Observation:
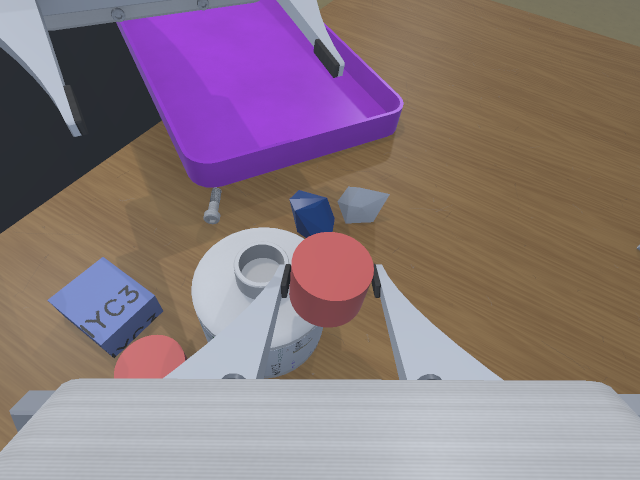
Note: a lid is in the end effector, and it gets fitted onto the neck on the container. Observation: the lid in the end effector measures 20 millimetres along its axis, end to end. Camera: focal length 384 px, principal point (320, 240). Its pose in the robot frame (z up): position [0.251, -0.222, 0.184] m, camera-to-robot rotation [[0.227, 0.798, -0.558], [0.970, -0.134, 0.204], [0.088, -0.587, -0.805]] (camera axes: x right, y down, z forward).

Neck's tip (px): (261, 262)
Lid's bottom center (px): (326, 293)
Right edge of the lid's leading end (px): (362, 295)
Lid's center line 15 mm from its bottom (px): (331, 271)
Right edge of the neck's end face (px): (288, 264)
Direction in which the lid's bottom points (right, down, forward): [-0.10, 0.61, 0.79]
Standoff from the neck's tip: 3 mm
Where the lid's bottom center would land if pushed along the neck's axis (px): (325, 296)
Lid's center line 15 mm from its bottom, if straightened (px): (330, 272)
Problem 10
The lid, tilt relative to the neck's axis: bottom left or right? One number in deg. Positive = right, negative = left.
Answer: -1
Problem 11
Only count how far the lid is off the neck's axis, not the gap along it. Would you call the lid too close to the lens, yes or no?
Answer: Yes
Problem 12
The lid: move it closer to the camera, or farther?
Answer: Farther
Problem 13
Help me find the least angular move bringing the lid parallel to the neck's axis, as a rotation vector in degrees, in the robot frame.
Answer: [1, 1, 0]
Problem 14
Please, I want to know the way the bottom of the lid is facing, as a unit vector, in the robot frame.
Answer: [0.02, -0.02, -1.00]
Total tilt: 2°
